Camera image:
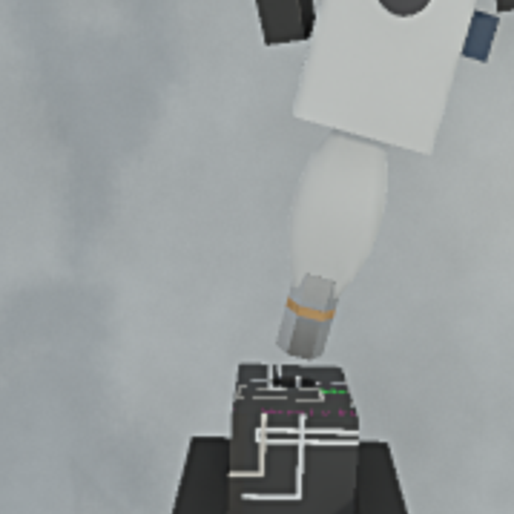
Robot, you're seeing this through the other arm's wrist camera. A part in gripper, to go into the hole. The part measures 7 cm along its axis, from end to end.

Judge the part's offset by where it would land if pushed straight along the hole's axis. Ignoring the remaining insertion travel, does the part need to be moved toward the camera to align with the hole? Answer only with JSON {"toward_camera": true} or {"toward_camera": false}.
{"toward_camera": true}

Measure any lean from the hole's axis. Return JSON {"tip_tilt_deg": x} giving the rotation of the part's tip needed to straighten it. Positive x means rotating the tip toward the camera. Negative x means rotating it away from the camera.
{"tip_tilt_deg": 7}

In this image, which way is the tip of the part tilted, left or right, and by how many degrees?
Left, 12 degrees

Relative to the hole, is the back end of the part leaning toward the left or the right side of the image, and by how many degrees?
Toward the right side, 12 degrees
